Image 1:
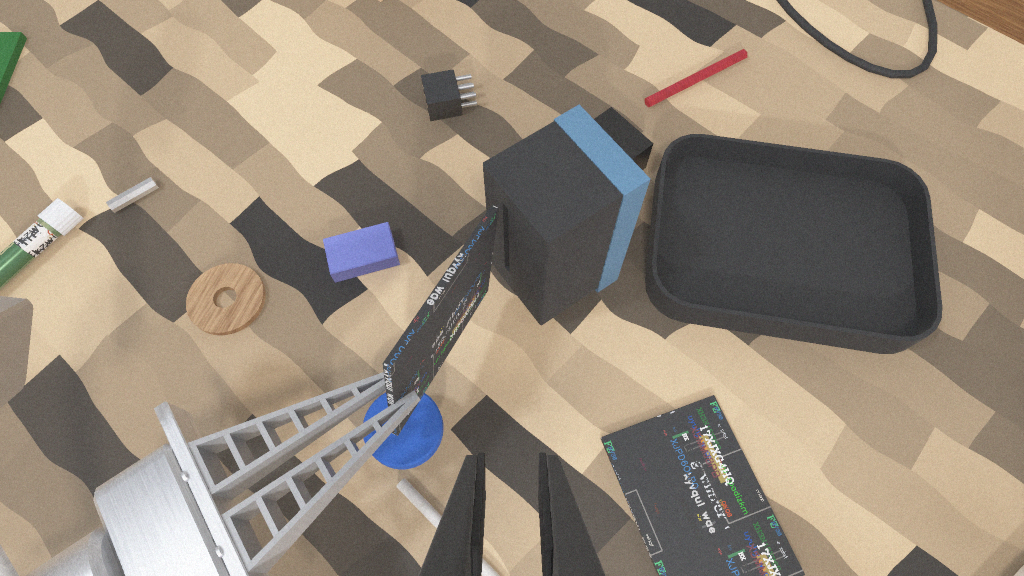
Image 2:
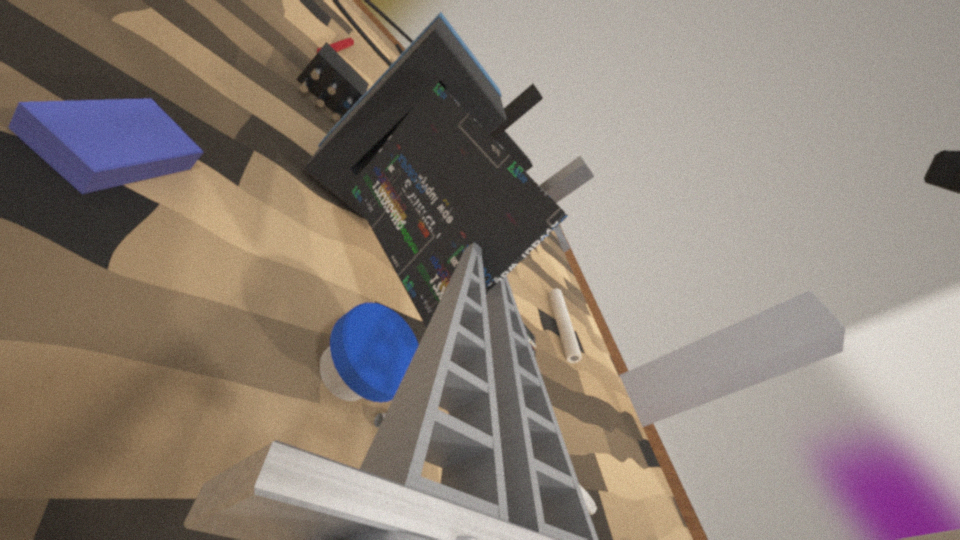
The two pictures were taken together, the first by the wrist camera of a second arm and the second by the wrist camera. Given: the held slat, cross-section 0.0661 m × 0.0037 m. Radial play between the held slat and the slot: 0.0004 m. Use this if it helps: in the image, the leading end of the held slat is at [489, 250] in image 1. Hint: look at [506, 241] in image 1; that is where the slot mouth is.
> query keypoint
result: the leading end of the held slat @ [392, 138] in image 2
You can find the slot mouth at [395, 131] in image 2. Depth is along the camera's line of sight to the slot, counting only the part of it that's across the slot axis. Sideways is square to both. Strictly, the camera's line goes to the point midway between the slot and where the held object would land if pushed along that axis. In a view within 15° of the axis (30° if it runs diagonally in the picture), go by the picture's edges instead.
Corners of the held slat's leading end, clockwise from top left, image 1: [491, 204], [498, 207], [488, 290], [482, 287]
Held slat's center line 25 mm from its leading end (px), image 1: [466, 286]
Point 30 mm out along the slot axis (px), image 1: [456, 271]
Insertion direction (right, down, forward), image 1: [0.82, -0.53, 0.24]
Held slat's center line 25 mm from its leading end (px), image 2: [414, 168]
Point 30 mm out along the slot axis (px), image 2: [385, 155]
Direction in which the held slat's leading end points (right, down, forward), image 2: [-0.50, -0.71, 0.50]
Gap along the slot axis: 10 mm
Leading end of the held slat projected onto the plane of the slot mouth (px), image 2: [395, 131]
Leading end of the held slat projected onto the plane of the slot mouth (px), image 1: [506, 240]

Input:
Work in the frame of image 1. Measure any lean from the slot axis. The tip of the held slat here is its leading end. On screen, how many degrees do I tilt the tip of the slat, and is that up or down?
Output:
20°, down

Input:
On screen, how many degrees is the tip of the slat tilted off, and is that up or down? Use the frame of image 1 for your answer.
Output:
20°, up

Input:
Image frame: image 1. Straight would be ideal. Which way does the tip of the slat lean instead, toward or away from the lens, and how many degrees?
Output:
Away from the lens, 25°

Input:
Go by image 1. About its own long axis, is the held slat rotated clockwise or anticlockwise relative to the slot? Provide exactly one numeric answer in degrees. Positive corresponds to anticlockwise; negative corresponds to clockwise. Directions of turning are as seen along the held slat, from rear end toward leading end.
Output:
2

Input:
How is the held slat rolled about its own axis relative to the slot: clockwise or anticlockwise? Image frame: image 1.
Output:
Anticlockwise
